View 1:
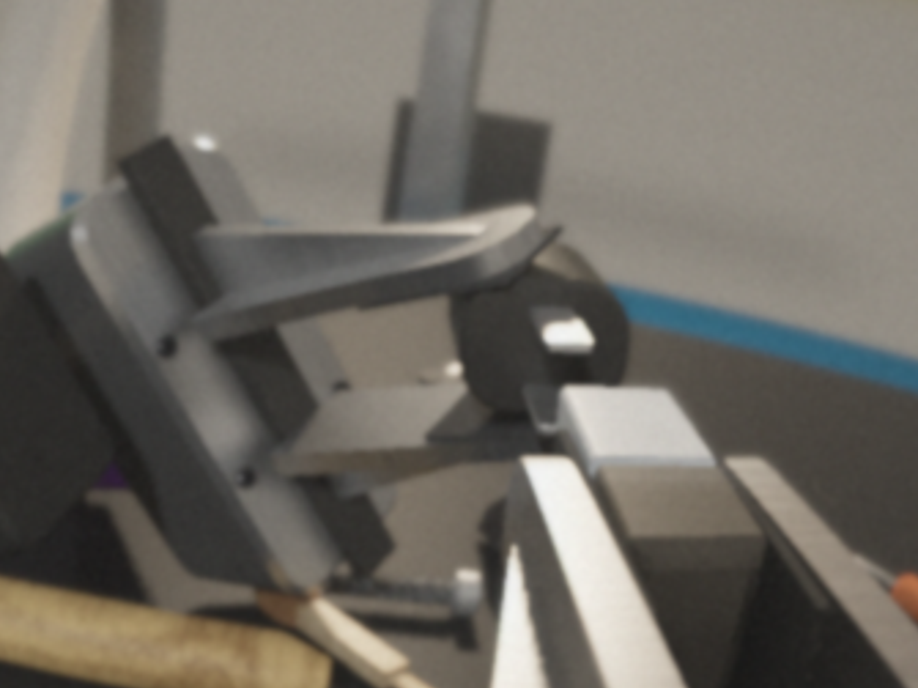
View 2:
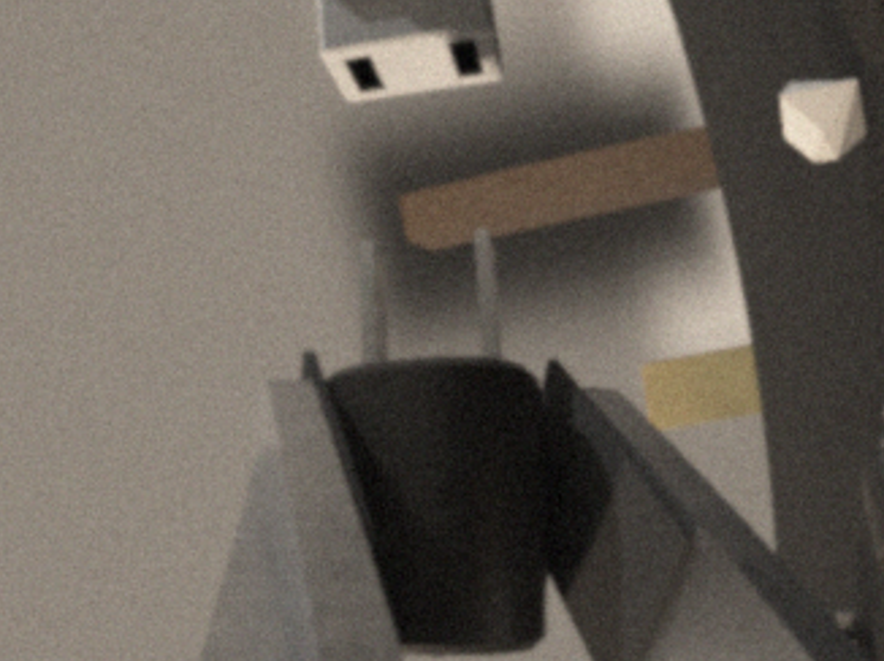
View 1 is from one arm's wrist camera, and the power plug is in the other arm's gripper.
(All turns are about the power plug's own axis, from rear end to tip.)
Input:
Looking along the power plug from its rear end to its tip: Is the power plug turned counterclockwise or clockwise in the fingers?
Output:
counterclockwise
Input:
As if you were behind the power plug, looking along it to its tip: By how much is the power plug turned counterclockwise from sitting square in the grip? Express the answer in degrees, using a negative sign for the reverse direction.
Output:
+27
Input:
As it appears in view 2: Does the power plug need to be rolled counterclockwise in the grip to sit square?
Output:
no
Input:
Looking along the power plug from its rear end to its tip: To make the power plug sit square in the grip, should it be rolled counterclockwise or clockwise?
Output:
clockwise
